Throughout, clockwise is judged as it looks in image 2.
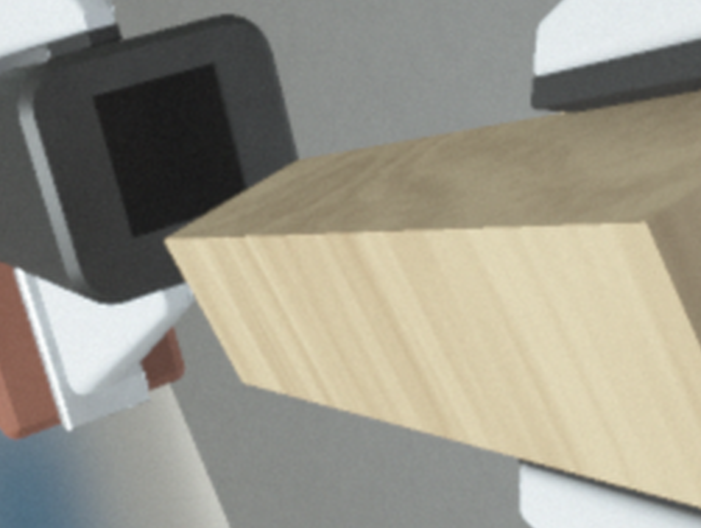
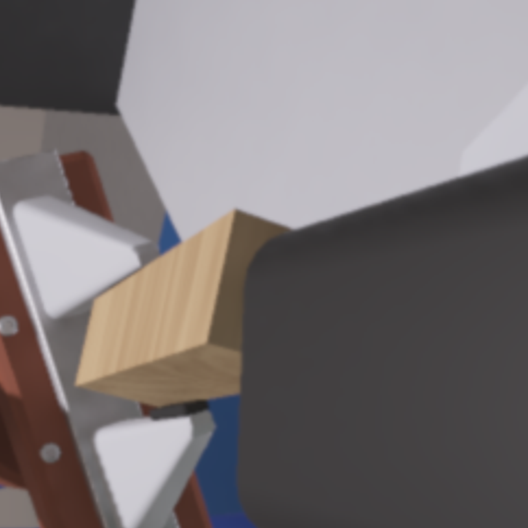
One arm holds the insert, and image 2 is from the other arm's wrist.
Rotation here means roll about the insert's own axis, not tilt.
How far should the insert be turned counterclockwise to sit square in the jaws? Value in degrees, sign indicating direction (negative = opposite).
31
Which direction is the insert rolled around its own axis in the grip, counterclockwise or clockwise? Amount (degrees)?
Clockwise, 31 degrees
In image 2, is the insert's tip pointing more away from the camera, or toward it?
Toward
